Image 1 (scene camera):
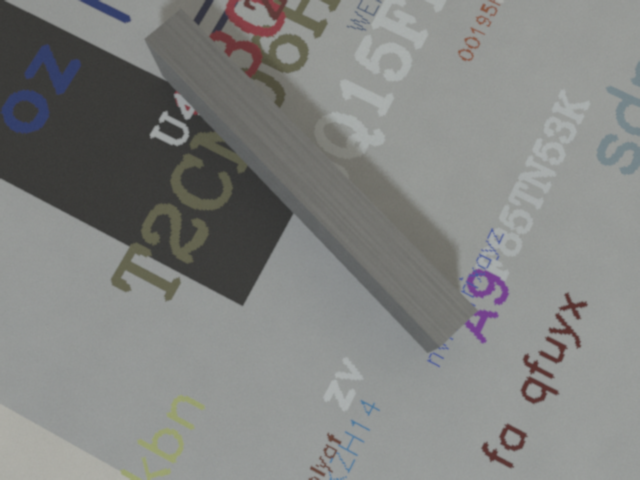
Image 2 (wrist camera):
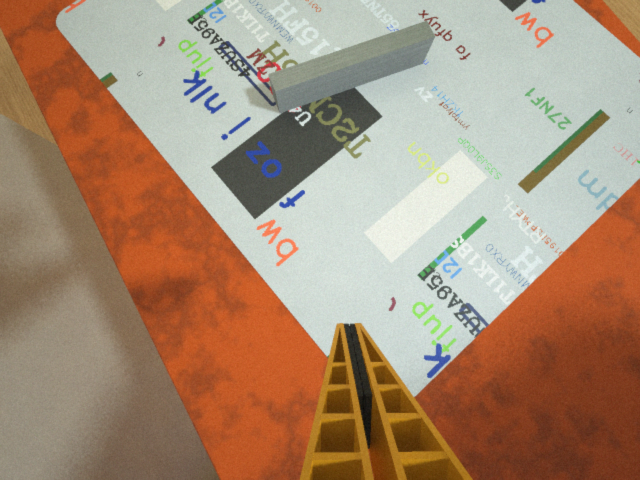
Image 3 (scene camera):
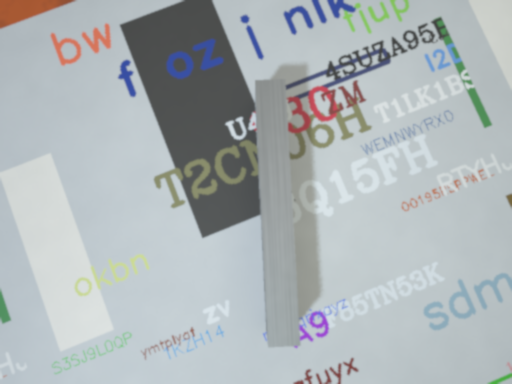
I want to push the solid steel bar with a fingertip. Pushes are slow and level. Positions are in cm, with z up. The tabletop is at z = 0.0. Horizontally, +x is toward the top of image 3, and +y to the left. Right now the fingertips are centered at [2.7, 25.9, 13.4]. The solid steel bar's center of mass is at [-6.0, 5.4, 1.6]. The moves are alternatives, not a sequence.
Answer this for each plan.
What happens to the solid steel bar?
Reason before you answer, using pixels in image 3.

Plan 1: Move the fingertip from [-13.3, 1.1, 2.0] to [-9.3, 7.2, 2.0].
Center of mass: [275, 209]
Path: [351, 337] to [246, 265]
Looking along the push, its line passes 3.7 cm left of the center of mass.
Pushing on the left turns it clockwise.
Answer: It slides, and turns clockwise by about 30° (seen from above).

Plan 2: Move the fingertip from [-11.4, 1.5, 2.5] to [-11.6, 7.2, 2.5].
Center of mass: [275, 209]
Path: [346, 303] to [244, 308]
Looking along the push, its line passes 5.5 cm left of the center of mass.
Pushing on the left turns it clockwise.
Answer: It slides, and turns clockwise by about 25° (seen from above).

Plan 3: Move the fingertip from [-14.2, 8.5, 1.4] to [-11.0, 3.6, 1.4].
Center of mass: [275, 209]
Path: [222, 349] to [306, 292]
Looking along the push, its line passes 5.1 cm right of the center of mass.
Pushing on the right turns it counterclockwise.
Answer: It slides, and turns counterclockwise by about 20° (seen from above).

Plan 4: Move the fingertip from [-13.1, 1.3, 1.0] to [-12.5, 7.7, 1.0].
Center of mass: [275, 209]
Path: [343, 328] to [237, 318]
Looking along the push, its line passes 6.7 cm left of the center of mass.
Pushing on the left turns it clockwise.
Answer: It slides, and turns clockwise by about 30° (seen from above).

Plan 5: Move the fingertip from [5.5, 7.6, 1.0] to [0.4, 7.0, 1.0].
Center of mass: [275, 209]
Path: [239, 31] to [249, 108]
Looking along the push, its line passes 0.8 cm right of the center of mass.
The fingertip meets that side 76° from head-on, so it slides along it, and the force ends up near the center of mass.
Answer: It slides along with almost no turn.
